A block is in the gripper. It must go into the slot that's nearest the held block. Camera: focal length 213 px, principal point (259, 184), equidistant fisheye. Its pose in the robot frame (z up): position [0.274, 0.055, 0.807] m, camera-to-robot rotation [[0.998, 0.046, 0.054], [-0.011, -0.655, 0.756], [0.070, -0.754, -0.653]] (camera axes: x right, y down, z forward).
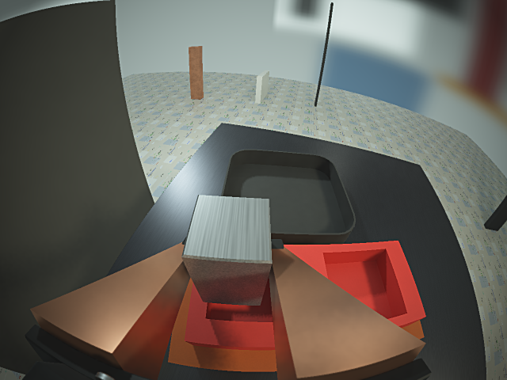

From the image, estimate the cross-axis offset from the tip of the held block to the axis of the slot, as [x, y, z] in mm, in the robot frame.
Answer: [5.1, -4.7, 0.0]
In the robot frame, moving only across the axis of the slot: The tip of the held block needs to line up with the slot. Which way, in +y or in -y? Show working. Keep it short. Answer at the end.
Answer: Move right ≈ 4.7 mm, along [1.00, 0.08, 0.00]
Move away from the camera ≈ -5.1 mm, along [-0.08, 1.00, 0.00]
y: 4.7 × 0.08 + -5.1 × 1.0 = -4.7 mm
So: -y
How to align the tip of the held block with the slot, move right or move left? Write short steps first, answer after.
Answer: Tip at (233, 279), slot at (241, 290)
Gap along the axis ≈ 3.9 mm
Pushed straight in, it lands at (233, 282)
Its miss has a component of 8.2 px left
Scale that way ≈ 1.75 px/mm
Offset = 8.2 / 1.75 = 4.7 mm
So: right
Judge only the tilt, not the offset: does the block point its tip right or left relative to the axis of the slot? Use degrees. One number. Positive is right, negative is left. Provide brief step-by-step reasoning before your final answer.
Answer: Tip at (233, 279)
50 mm back along its center line: (229, 227)
If it were straight, that would be at (229, 226)
The difference has a component of 0.5 px right
At about 2.68 px/mm, that's 0.5 / 2.68 = 0.2 mm
Its tail end leans asin(0.2 / 50) = 0° that way
So: 0
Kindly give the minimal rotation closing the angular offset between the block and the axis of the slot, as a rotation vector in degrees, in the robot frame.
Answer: [0, 0, 0]
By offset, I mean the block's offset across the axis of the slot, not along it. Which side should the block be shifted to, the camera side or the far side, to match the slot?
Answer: The camera side, 5.1 mm.
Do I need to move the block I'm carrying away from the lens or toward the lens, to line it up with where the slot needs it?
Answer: I need to move it toward the lens.
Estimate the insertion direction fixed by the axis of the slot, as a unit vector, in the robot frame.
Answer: [0.00, 0.00, -1.00]
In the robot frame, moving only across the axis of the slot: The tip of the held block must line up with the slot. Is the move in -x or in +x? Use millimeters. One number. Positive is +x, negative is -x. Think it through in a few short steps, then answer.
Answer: Move right ≈ 4.7 mm, along [1.00, 0.08, 0.00]
Move away from the camera ≈ -5.1 mm, along [-0.08, 1.00, 0.00]
x: 4.7 × 1.0 + -5.1 × -0.08 = 5.1 mm
So: 5.1
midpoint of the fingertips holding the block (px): (233, 244)
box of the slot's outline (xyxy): [205, 260, 276, 321]
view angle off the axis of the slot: 20 degrees
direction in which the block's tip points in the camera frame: [-0.07, 0.75, 0.65]
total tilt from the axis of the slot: 0 degrees
